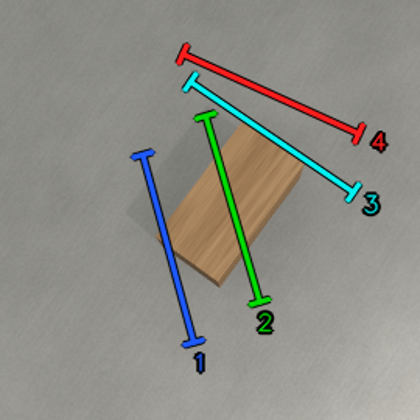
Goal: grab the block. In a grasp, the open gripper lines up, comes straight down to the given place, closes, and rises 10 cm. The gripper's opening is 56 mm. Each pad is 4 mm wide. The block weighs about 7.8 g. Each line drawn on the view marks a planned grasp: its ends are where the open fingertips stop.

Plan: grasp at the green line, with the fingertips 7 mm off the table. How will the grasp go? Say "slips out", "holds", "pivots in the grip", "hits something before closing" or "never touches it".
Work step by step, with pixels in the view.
Open fingertips: (205, 115) and (259, 301)
Way in: clear.
The fingers overlap it by 9 mm from their tips.
Width at the pads: 29 mm
Once gripped, the pads press on it about 15° from head-on.
Weight: about 7.8 g
Center of mass: (231, 206), 0 mm horizontally from the middle of where it's gripped
The pads can hold that.
Answer: holds
